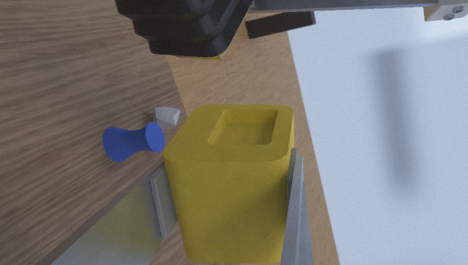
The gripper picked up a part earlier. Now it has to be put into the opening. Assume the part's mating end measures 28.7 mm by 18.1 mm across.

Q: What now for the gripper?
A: Swing the part's rear end 20.4° right and 25.9° farther from the camera, pivoting on its tip. Turn it 21.6° counterclockwise, as seen from its rear end. Move the part 6.3 mm right and 2.6 mm closer to the camera. Then guide it straight in.

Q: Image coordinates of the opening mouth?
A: (245, 125)

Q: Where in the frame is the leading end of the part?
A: (216, 28)

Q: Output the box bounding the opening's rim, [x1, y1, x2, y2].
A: [206, 108, 277, 144]

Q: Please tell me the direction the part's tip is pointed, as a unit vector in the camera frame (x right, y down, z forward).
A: [0.24, 0.46, 0.85]

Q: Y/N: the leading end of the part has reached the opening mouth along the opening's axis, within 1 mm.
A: No

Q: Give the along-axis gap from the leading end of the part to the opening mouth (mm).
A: 34.3

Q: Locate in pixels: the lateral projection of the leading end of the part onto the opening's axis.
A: (236, 29)

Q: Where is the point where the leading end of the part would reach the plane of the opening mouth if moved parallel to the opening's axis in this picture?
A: (228, 123)
